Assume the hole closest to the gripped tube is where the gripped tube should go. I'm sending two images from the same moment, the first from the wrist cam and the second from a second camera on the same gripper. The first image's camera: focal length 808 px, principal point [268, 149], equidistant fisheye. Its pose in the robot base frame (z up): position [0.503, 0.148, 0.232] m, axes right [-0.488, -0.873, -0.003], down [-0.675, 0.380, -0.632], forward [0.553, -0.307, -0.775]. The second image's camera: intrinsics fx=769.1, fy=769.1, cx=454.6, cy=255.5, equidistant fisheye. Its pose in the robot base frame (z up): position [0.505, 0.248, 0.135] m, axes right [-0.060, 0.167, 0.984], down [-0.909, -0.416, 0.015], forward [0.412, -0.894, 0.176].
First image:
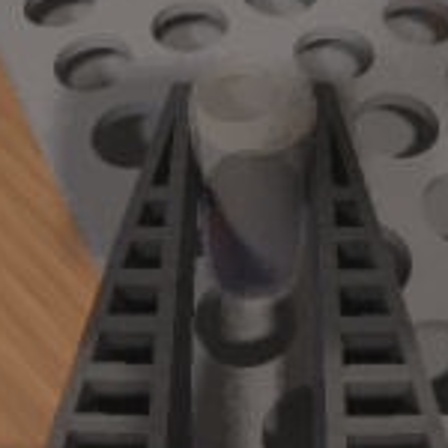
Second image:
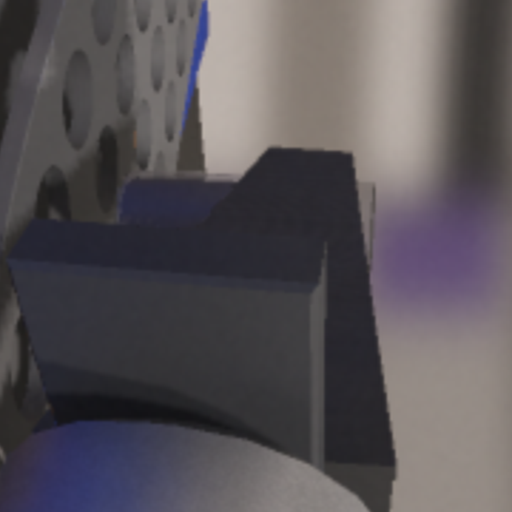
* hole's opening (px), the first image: [245, 320]
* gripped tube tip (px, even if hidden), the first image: [253, 267]
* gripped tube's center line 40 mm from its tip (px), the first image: [252, 144]
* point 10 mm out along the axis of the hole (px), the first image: [244, 297]
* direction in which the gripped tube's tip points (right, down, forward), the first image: [-0.01, 0.60, 0.80]
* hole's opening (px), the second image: [53, 220]
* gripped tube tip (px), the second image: [126, 216]
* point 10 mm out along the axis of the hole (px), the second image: [100, 221]
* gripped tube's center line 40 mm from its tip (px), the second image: [322, 226]
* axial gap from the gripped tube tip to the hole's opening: 14.1 mm
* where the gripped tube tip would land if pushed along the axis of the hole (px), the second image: [61, 215]
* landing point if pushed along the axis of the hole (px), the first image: [254, 301]
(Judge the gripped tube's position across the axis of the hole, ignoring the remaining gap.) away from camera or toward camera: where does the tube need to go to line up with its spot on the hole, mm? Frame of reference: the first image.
toward camera, 4.4 mm
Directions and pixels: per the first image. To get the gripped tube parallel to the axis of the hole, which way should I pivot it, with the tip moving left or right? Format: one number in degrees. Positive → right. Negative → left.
1
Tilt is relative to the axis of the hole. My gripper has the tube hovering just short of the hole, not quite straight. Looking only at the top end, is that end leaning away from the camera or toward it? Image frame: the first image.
Toward the camera.
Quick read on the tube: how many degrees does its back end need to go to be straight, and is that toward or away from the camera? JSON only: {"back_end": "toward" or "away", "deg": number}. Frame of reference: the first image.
{"back_end": "away", "deg": 2}
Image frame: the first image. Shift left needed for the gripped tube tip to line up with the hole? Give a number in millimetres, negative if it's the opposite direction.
2.1
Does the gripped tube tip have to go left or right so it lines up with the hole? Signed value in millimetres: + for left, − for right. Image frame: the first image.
2.1
